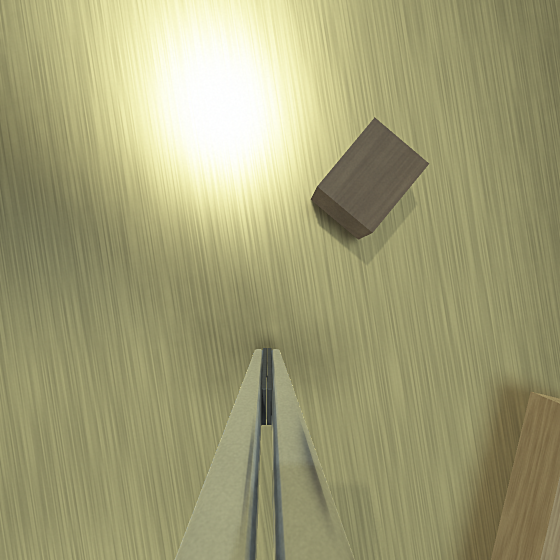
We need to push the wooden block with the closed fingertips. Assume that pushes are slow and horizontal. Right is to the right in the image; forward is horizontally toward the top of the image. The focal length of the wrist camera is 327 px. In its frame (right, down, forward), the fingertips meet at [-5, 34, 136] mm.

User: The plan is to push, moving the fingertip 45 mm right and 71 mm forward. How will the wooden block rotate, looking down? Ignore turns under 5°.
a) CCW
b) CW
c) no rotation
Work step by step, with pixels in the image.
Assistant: The push goes from [267, 362] to [373, 193].
In the image, it goes mostly up.
The center of mass is at [366, 182].
The push's line passes right of the center of mass.
Pushing up, right of the center of mass, turns it counterclockwise.
Answer: a

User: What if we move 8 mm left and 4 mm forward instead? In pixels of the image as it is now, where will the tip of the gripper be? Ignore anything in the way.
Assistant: [248, 353]
